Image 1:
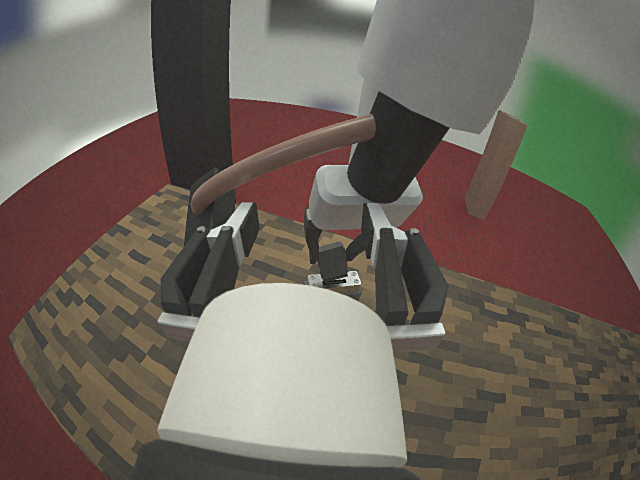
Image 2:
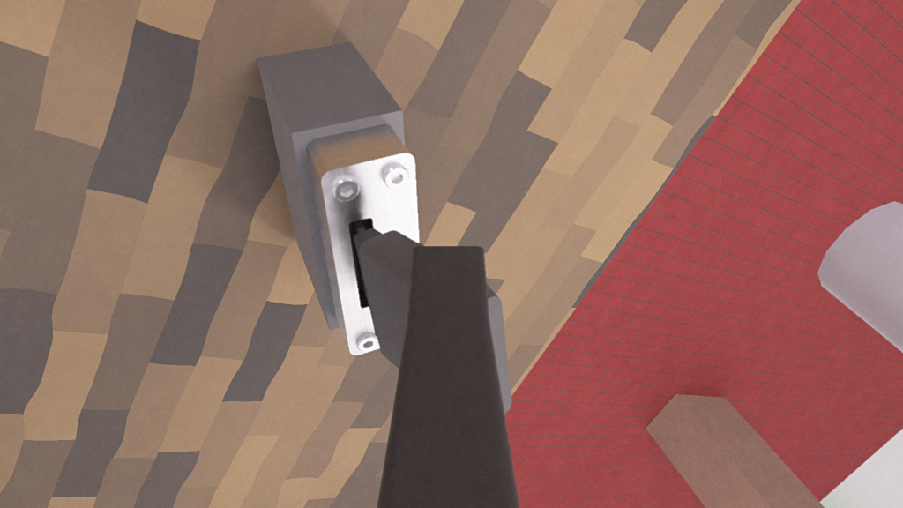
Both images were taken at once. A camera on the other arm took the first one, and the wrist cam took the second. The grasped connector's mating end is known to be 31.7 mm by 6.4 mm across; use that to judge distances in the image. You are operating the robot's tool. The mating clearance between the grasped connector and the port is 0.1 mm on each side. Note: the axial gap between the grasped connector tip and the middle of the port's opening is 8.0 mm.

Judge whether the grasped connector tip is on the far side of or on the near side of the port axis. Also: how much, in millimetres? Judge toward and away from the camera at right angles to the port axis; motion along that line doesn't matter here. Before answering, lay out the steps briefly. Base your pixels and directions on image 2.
Image 2: tip at (375, 283), port at (366, 265)
Image 1: tip at (335, 278), port at (334, 282)
Let g be the gap along the axis, d the offset away from image 2's camera, and s the offset to the right in image 2
s ≈ 0.0 mm
In image 2 it looks 5.4 mm out along the axis: 0.68 g + 0.73 d = 5.4
In image 1 it looks 0.0 mm across the axis (right is positive): 0.79 d - 0.62 s = 0.0
Solving: g = 7.9 mm, d = 0.0 mm
Final answer: 0.0 mm
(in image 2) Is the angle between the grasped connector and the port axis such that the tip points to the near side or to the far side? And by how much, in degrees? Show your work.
Tip at (375, 283)
10 mm back along its center line: (394, 297)
If it were straight, that would be at (386, 308)
The difference has a component of 5.1 px to the near side
At about 2.67 px/mm, that's 5.1 / 2.67 = 1.9 mm
Its tail end leans asin(1.9 / 10) = 11° that way, so its tip points to the far side
Final answer: 11 degrees to the far side
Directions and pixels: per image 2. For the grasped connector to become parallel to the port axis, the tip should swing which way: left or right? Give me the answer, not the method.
right
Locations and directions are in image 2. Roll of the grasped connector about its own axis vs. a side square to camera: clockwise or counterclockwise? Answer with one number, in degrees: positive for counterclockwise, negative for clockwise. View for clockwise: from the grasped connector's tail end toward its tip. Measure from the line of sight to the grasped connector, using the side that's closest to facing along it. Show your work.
Across its tip, its midline runs from (364, 288) to (385, 279)
Square to the camera, that would run from (367, 293) to (382, 274)
So it's rolled about 36° clockwise
Final answer: -36
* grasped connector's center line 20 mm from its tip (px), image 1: (333, 265)
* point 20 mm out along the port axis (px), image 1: (337, 272)
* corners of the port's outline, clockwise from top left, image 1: (321, 281), (345, 278), (346, 282), (323, 285)
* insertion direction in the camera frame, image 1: [-0.09, 0.74, 0.67]
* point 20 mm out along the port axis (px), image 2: (389, 313)
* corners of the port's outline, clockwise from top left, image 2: (348, 222), (372, 216), (382, 303), (360, 309)
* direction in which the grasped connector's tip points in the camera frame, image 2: [-0.57, -0.32, 0.76]
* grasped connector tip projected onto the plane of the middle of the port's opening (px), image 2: (366, 265)
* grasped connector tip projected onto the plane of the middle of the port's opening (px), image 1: (334, 282)
